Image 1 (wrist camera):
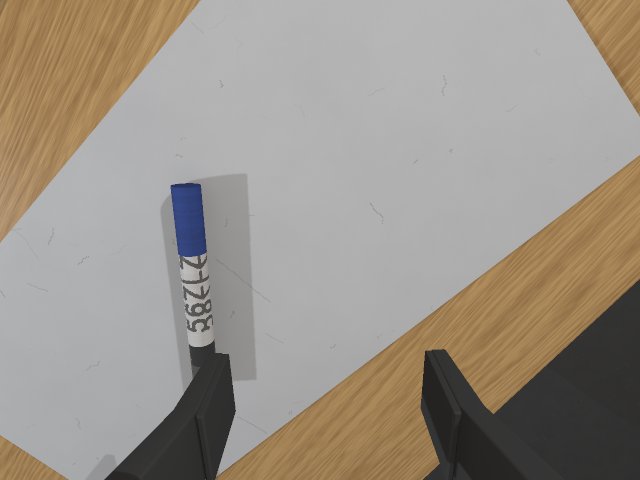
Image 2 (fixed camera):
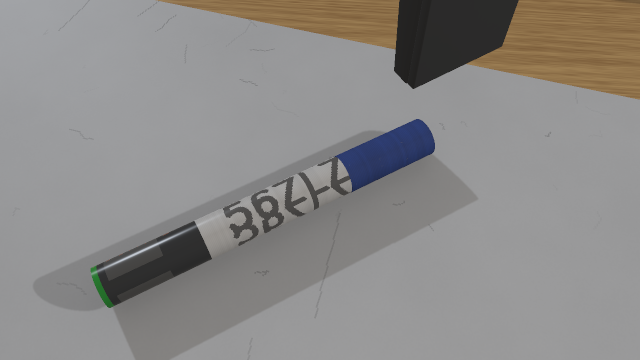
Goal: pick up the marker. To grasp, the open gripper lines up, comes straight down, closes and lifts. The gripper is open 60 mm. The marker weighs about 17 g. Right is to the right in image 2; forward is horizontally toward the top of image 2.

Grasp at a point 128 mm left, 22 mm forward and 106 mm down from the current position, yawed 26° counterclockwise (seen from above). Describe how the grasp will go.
It slips out as the fingers close.
